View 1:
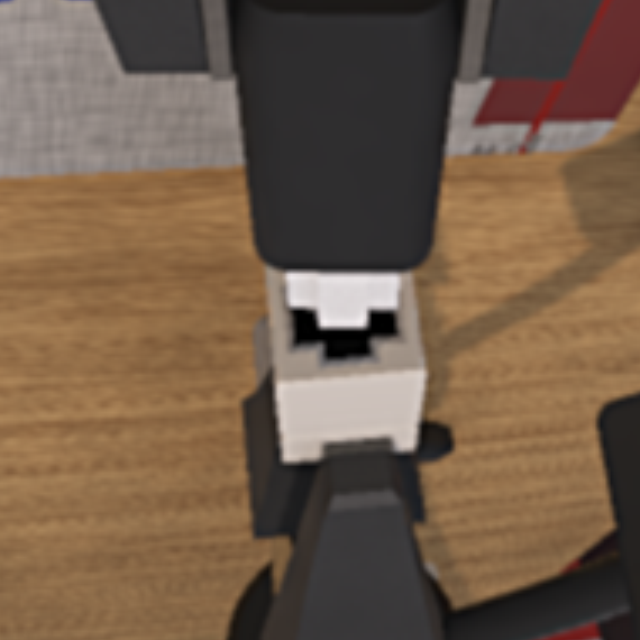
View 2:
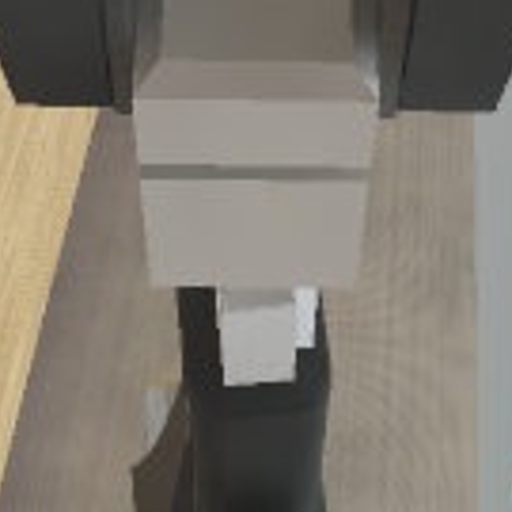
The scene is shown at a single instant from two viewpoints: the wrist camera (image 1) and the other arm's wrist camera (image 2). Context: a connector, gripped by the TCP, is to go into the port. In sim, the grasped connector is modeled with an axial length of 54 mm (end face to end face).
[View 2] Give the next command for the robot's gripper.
Twist the connector 6° counterclockwise, as seen from its rear end. Then push it straight in.
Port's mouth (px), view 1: [343, 314]
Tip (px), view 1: [343, 281]
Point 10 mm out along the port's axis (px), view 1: [344, 273]
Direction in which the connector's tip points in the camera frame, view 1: [-0.04, 0.50, 0.86]
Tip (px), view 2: [254, 251]
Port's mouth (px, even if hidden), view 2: [253, 200]
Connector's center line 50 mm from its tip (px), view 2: [251, 467]
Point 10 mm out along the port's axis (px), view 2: [253, 261]
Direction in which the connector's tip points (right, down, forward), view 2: [0.03, -0.50, -0.86]
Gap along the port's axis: 8 mm
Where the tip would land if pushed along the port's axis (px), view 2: [254, 199]
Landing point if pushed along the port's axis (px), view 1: [342, 314]
